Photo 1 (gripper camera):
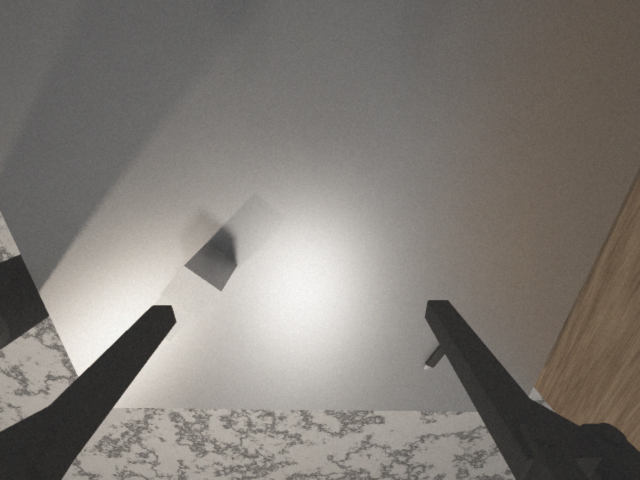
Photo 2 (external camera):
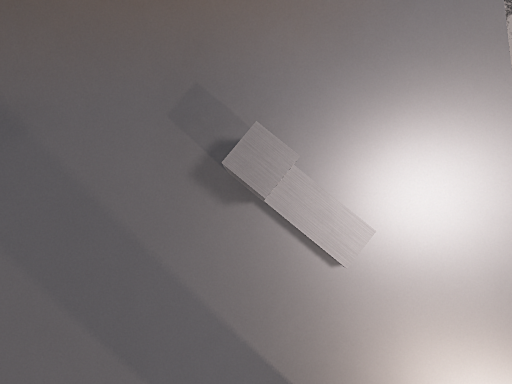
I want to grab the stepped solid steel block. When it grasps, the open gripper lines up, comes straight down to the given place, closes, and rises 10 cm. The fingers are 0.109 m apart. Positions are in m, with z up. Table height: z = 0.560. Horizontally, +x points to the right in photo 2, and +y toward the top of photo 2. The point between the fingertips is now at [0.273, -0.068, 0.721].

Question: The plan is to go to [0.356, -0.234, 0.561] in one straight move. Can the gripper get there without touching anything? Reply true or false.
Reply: false
